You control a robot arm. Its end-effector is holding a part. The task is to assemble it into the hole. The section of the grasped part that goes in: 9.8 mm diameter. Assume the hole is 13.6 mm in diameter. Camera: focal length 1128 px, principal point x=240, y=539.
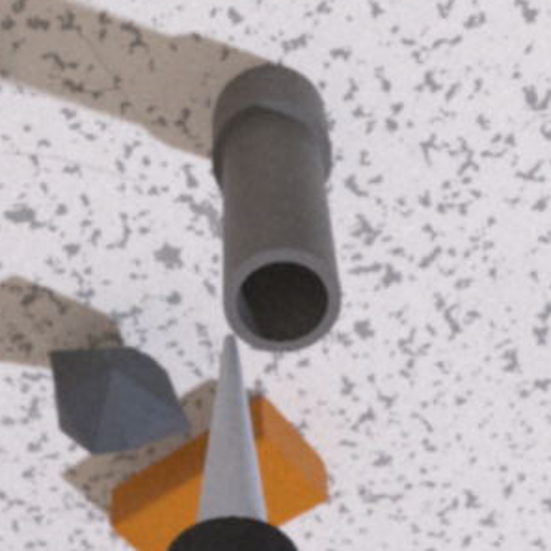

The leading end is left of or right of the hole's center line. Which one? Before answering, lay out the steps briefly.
Leading end at x=230, y=339, hole at x=282, y=302
Gap along the axis ≈ 1.6 mm
Pushed straight in, it lands at x=230, y=333
Its miss has a component of 53.2 px left
Scale that way ≈ 6.73 px/mm
Offset = 53.2 / 6.73 = 7.9 mm
=> left
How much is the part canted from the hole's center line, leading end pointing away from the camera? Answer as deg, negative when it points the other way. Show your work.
If it were straight, the part would be seen about 33° from end-on
It's seen about 34° from end-on
Its rear end leans 34 - 33 = 1° farther from the camera, so its leading end points closer to the camera
=> -1
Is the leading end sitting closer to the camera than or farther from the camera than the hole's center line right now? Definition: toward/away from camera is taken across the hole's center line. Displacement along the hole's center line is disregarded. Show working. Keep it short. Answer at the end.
Leading end at x=230, y=339, hole at x=282, y=302
Gap along the axis ≈ 1.6 mm
Pushed straight in, it lands at x=230, y=333
Its miss has a component of 28.2 px farther from the camera
Scale that way ≈ 5.82 px/mm
Offset = 28.2 / 5.82 = 4.8 mm
=> farther
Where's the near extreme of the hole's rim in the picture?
x=281, y=261
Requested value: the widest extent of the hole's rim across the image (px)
93 px
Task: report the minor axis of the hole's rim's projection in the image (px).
80 px
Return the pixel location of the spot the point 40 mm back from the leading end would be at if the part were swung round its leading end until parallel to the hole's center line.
x=231, y=517
